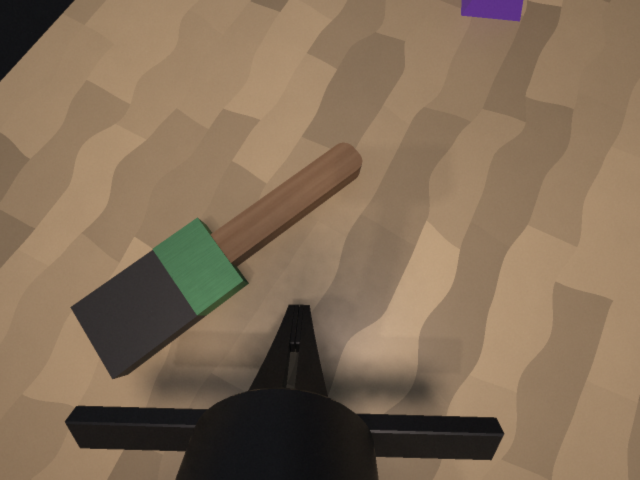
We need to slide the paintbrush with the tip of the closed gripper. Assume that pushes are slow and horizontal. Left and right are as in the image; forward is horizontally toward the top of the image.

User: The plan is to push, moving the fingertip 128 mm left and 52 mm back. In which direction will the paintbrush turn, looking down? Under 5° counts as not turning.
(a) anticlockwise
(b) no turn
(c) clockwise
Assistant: b
